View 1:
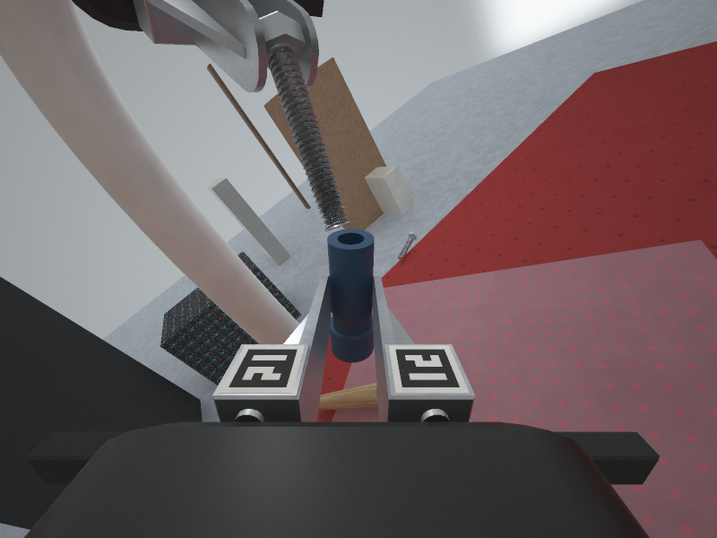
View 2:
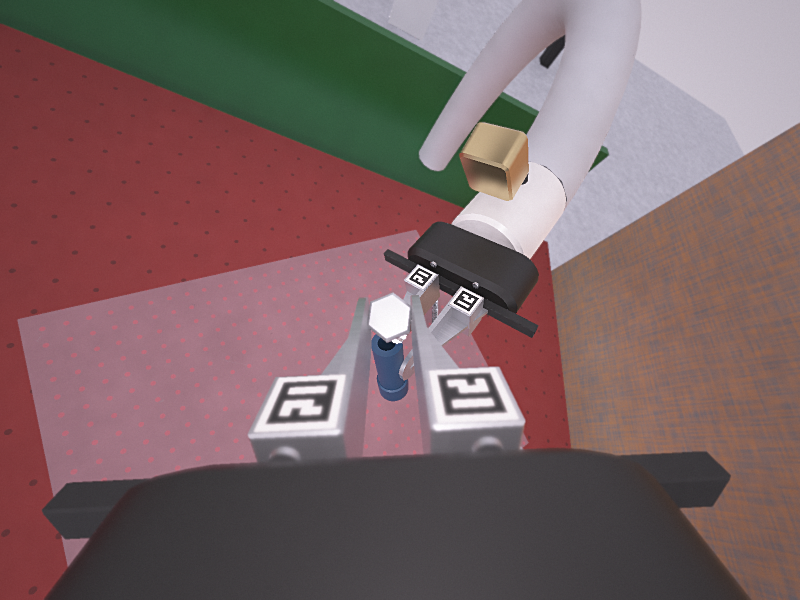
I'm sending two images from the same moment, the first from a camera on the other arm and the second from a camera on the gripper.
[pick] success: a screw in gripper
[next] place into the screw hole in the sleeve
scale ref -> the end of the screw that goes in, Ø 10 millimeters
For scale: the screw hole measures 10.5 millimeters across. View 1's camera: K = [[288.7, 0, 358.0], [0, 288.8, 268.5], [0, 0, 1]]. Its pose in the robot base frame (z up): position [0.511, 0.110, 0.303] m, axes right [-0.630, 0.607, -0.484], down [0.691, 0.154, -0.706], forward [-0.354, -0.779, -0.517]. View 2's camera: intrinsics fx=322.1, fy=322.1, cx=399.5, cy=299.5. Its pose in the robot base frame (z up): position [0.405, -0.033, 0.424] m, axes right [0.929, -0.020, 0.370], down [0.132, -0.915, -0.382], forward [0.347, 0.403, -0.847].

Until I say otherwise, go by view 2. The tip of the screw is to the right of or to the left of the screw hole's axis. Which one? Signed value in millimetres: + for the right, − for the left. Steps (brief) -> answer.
Tip at [397, 334], screw hole at [386, 342]
Gap along the axis ≈ 6.6 mm
Pushed straight in, it lands at [398, 340]
Its miss has a component of 11.7 px to the right
Scale that way ≈ 1.74 px/mm
Offset = 11.7 / 1.74 = 6.7 mm
=> 6.7
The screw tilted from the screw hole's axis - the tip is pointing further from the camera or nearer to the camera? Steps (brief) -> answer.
If it were straight, the screw would be seen about 34° from end-on
It's seen about 6° from end-on
Its back end leans 34 - 6 = 28° nearer to the camera, so its tip points further from the camera
=> Further
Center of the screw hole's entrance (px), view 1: [350, 238]
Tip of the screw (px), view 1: [337, 227]
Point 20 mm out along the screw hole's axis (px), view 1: [350, 186]
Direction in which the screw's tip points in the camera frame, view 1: [0.31, 0.94, 0.16]
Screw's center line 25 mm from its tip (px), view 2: [395, 329]
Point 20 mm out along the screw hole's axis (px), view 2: [383, 322]
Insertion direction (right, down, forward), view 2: [0.06, 0.64, 0.77]
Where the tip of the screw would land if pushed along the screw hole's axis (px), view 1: [338, 244]
